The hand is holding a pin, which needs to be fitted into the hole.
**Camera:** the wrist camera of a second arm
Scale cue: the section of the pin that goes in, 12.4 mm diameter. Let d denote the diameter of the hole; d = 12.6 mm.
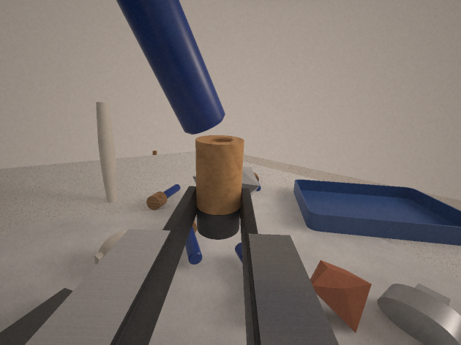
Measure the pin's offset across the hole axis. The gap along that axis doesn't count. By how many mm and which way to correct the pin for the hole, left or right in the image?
5.1 mm right
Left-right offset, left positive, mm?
5.1 mm
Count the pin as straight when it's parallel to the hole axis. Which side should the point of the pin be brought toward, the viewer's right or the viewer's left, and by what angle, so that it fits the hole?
The viewer's left, 24°
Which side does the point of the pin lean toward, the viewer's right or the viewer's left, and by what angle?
The viewer's right, 24°
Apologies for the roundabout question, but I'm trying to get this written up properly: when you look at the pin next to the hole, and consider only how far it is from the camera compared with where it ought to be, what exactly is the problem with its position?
It's too close to the camera
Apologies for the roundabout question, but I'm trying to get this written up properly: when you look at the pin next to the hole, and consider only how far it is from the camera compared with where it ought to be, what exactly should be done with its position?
Move it farther from the camera
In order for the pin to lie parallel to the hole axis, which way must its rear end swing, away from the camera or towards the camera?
Away
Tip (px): [206, 125]
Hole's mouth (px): [220, 139]
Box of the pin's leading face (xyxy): [189, 117, 223, 134]
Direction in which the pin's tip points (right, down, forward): [0.36, 0.82, 0.45]
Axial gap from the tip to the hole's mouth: 14.4 mm
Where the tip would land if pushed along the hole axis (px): [206, 173]
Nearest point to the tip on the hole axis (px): [220, 111]
